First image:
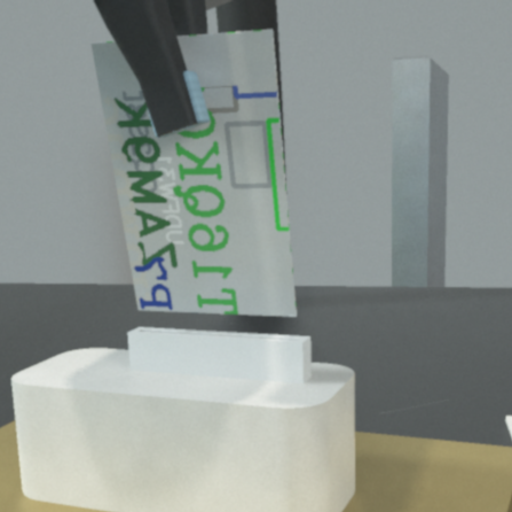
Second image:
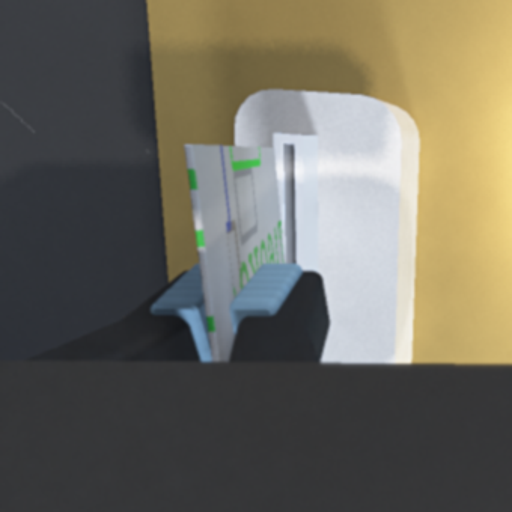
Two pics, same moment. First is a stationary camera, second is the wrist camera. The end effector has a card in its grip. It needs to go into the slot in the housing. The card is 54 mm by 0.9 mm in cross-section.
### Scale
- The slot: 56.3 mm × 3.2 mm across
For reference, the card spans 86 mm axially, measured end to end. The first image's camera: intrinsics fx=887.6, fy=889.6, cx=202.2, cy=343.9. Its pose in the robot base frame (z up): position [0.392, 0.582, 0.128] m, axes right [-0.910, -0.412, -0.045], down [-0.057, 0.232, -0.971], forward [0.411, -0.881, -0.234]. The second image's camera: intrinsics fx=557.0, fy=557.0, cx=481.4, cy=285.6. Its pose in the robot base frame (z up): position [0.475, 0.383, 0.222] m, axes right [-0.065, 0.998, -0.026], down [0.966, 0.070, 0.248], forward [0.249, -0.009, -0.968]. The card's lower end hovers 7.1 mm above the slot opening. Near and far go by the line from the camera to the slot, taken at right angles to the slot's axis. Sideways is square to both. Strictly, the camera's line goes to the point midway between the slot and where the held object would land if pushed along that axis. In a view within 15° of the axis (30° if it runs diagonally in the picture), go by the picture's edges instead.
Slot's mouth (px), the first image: (216, 334)
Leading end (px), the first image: (215, 313)
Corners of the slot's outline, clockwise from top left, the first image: (137, 331), (142, 329), (300, 338), (297, 340)
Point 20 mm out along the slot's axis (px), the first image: (213, 273)
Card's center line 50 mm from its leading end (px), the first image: (195, 162)
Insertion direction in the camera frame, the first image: [0.05, 0.97, 0.23]
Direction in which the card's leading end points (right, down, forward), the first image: [0.12, 0.88, 0.47]
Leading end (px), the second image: (282, 247)
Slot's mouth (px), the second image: (290, 243)
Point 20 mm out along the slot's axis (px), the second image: (262, 257)
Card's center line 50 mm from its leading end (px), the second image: (255, 290)
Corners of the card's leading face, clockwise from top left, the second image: (271, 153), (275, 153), (291, 335), (288, 335)
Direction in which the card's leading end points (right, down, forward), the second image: [-0.24, -0.23, 0.94]
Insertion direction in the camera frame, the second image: [0.03, -0.25, 0.97]
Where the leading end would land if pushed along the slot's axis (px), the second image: (291, 243)
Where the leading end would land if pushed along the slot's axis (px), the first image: (216, 334)
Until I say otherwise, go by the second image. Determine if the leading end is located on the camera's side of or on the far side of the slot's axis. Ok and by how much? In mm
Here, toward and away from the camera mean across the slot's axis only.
Camera's side, 0.3 mm
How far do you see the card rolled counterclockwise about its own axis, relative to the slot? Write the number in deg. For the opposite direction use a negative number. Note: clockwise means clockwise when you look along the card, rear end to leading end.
4
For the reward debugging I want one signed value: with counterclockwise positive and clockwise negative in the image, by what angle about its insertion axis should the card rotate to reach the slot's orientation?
-4°
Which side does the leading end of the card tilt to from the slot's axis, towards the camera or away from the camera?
Away
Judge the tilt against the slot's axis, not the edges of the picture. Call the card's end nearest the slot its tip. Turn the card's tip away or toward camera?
toward
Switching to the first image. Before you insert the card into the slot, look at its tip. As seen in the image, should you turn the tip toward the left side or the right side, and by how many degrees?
The left side, 5 degrees
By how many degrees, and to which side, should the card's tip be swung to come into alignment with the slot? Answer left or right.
5 degrees, left
